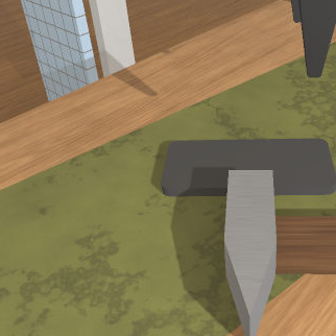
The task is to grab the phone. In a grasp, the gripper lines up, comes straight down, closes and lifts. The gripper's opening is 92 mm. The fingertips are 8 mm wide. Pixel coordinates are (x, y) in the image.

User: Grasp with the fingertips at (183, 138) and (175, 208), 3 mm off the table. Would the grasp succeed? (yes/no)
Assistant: yes
